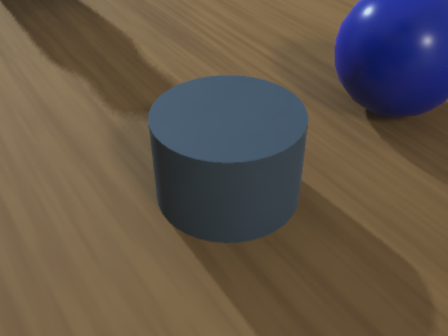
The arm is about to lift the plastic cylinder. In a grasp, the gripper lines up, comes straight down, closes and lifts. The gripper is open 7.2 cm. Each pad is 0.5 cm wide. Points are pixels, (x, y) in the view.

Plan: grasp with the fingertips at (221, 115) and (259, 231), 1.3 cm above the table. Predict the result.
It's held firmly, and lifts cleanly.
